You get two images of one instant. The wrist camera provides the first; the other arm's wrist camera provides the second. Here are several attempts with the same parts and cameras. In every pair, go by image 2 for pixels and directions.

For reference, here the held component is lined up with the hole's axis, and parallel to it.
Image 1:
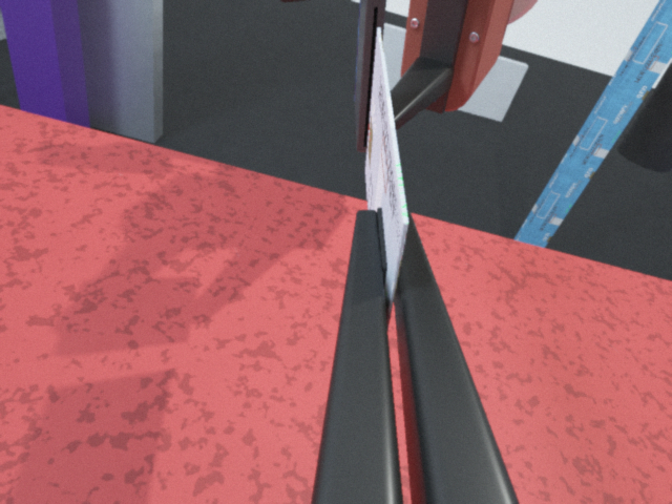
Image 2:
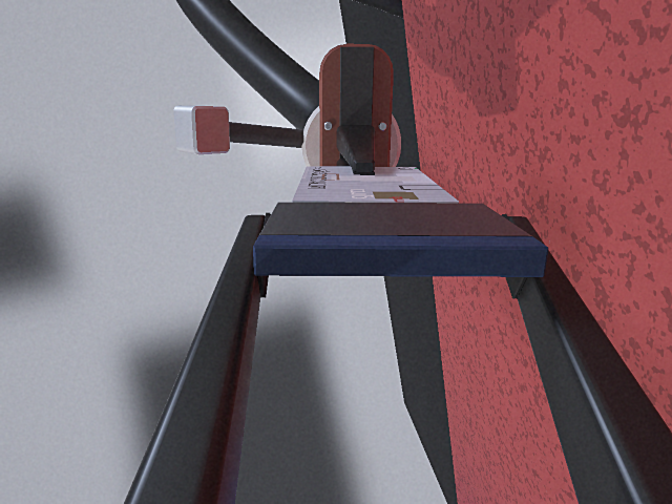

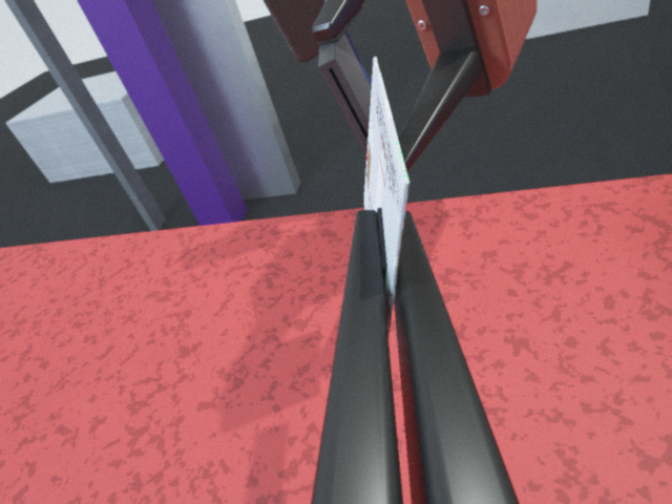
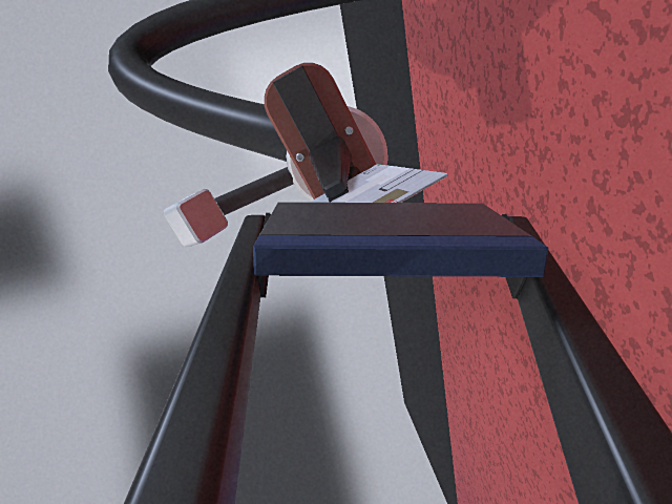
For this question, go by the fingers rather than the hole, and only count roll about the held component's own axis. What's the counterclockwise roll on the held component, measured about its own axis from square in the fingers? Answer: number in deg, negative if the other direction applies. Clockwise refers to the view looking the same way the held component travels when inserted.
0.0
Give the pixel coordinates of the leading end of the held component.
(372, 217)
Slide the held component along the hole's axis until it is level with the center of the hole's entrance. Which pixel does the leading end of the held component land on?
(374, 223)
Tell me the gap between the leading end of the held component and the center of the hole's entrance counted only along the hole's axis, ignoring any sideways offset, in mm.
7.2

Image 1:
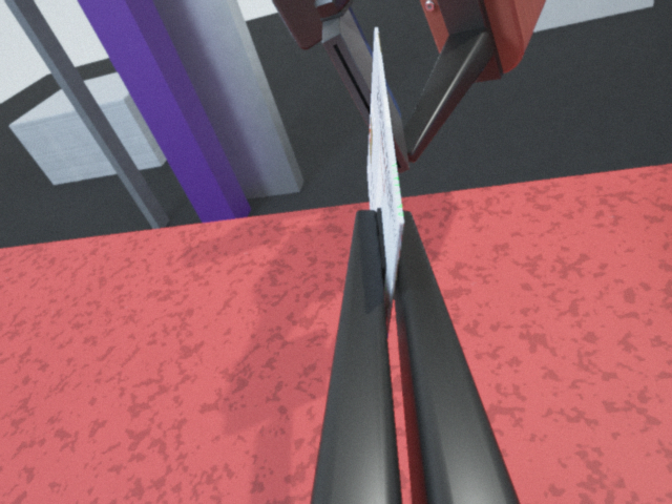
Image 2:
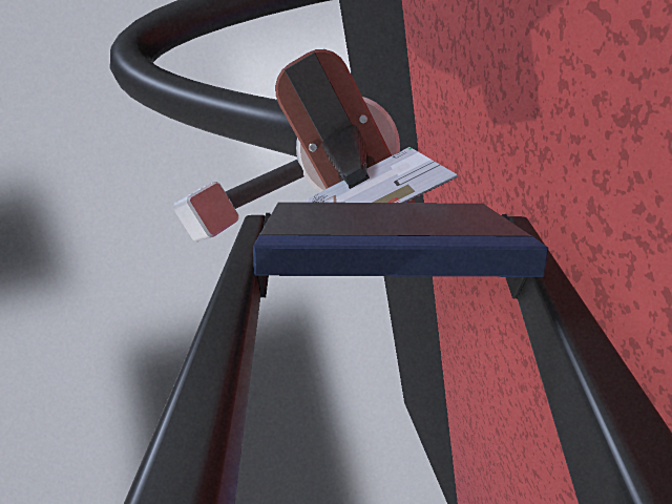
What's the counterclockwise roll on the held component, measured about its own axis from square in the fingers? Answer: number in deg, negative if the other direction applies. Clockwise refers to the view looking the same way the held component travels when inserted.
1.8
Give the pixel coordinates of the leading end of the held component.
(372, 217)
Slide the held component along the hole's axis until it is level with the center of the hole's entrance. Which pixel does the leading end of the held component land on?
(372, 218)
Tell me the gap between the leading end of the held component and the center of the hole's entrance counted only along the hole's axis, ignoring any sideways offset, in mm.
0.6

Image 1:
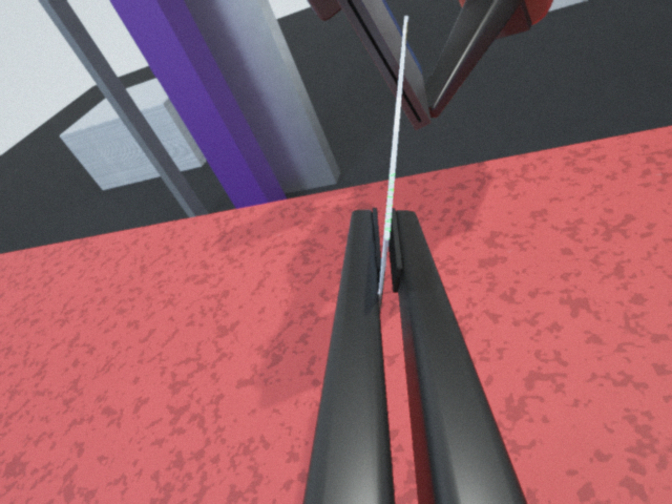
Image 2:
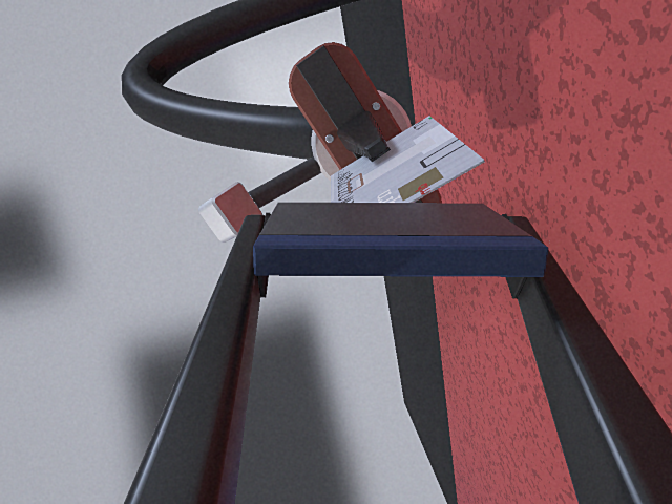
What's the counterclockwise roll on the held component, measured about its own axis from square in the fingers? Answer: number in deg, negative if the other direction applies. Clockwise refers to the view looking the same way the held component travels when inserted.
2.3
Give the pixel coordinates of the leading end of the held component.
(404, 206)
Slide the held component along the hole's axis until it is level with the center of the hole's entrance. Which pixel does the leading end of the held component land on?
(409, 213)
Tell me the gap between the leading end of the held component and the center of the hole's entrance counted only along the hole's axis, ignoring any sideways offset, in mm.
9.1
